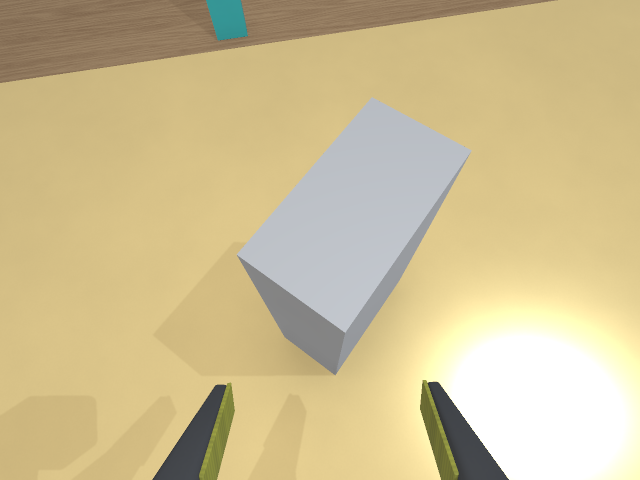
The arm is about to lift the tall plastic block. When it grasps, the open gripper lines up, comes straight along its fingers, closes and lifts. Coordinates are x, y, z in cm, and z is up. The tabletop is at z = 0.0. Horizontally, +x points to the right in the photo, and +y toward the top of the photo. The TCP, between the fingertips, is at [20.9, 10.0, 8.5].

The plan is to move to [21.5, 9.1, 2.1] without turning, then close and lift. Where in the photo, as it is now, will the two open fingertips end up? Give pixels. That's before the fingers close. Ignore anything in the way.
[276, 422] and [405, 420]

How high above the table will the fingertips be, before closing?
2.1 cm

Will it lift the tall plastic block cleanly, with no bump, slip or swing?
No.

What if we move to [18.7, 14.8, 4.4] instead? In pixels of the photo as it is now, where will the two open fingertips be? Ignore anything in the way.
[212, 284] and [341, 282]

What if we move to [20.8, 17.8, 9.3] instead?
[246, 166] and [403, 163]
